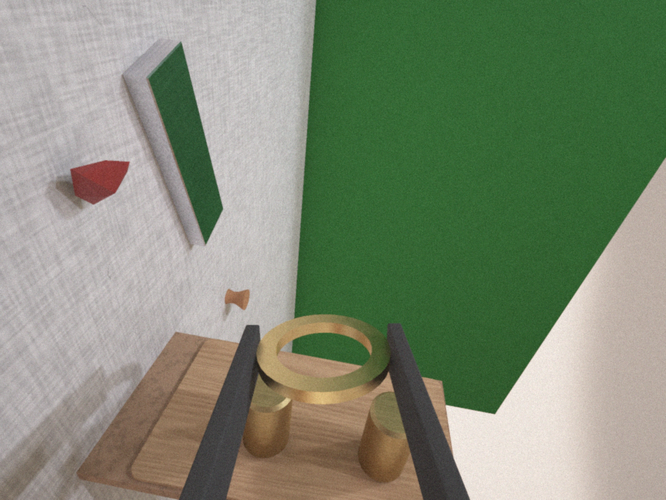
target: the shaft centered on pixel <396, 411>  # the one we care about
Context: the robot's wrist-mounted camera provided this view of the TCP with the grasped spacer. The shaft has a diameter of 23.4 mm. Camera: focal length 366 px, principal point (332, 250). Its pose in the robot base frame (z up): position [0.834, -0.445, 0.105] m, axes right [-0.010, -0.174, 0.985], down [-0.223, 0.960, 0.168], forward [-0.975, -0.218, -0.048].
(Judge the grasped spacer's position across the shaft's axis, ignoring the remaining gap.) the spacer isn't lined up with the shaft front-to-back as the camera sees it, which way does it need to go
back, away from the camera
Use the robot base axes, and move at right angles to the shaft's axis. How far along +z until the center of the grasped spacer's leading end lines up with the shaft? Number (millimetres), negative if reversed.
35.2
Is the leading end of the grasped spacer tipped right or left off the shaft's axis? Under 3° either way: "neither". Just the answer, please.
Right
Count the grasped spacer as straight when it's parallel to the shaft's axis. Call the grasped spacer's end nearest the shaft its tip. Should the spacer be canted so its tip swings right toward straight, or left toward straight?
Left
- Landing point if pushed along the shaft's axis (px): (314, 422)
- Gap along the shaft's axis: 39.7 mm
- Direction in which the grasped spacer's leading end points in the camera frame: [0.00, 0.95, 0.32]
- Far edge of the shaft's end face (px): (399, 393)
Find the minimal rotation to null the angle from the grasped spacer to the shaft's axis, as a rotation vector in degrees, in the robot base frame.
[-6, -6, 12]
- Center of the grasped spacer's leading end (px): (323, 357)
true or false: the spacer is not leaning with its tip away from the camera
true
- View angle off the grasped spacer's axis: 55.0°
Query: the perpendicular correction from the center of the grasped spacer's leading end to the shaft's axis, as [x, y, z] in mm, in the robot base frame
[-9.1, -8.9, 35.2]
